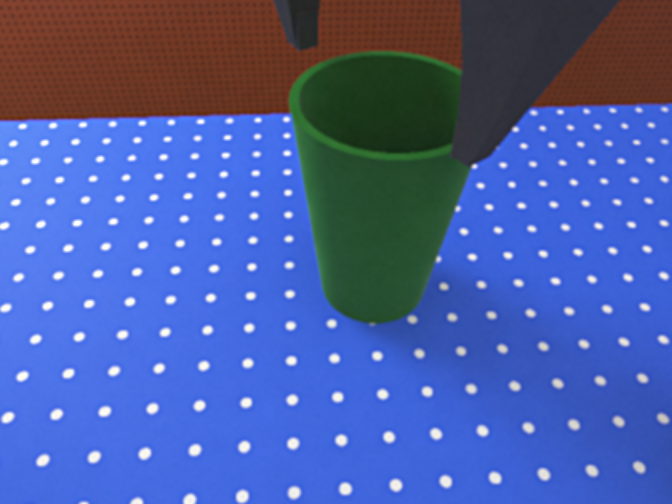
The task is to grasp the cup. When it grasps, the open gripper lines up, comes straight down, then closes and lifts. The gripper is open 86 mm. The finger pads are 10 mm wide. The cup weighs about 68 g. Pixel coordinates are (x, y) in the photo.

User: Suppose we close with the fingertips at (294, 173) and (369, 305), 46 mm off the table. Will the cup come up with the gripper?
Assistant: Yes.
